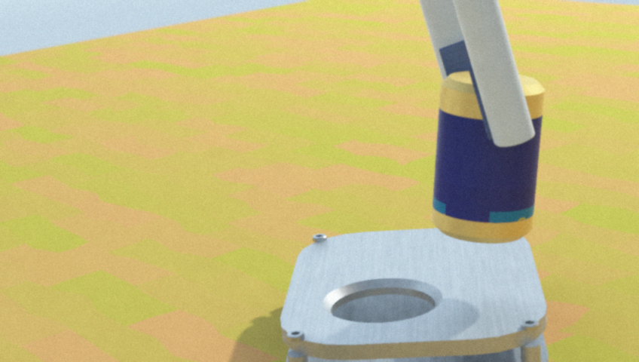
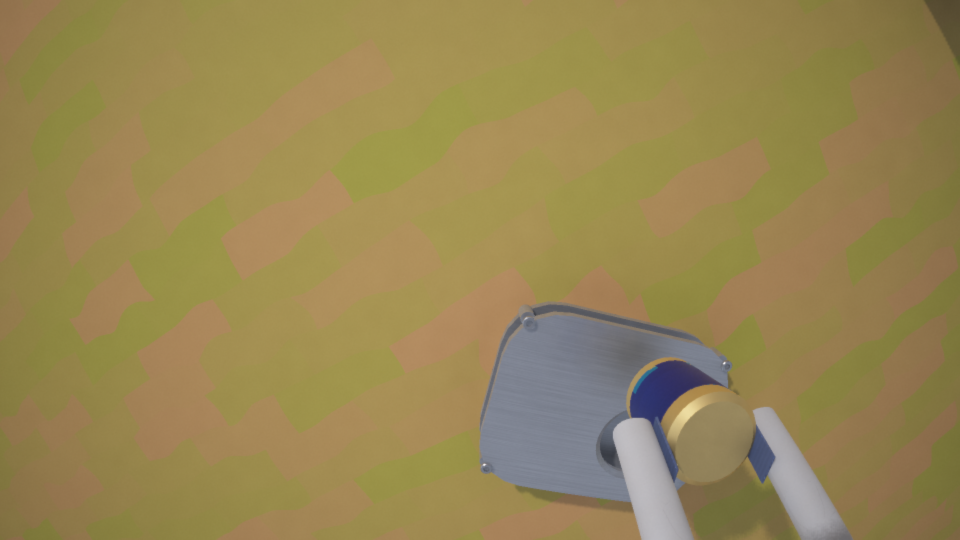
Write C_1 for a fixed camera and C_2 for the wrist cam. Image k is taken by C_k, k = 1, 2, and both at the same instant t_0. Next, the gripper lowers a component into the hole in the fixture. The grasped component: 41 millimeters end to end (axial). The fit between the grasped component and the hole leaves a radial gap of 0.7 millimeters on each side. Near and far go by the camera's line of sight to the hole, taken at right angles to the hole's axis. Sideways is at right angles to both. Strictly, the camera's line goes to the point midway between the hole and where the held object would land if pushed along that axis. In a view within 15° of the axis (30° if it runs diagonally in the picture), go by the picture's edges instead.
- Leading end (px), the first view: [481, 230]
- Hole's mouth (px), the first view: [382, 299]
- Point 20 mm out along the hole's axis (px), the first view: [377, 228]
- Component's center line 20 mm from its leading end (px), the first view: [486, 157]
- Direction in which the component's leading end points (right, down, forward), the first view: [-0.04, 0.97, 0.26]
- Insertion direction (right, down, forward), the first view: [0.08, 0.96, 0.27]
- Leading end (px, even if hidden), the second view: [663, 395]
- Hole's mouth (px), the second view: [637, 444]
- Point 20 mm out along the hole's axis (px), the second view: [652, 472]
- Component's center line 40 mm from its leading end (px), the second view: [713, 441]
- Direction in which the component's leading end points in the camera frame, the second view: [-0.01, -0.08, 1.00]
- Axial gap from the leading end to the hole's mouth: 16.1 mm
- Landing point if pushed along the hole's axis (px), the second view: [648, 376]
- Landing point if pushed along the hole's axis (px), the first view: [483, 286]
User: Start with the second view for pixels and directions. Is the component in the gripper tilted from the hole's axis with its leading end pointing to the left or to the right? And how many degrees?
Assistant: Left, 4°
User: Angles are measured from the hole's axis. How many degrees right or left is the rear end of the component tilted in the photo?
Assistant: 4° right.
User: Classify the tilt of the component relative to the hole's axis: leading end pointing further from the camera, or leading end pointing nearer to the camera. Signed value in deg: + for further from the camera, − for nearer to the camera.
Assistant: 6
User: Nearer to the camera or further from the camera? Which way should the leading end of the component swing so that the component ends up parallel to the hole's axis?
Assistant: Nearer
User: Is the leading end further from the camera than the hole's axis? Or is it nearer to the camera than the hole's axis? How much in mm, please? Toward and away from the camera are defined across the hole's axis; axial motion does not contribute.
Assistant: Nearer, 22.4 mm
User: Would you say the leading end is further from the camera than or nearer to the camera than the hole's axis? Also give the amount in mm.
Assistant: Nearer, 22.4 mm
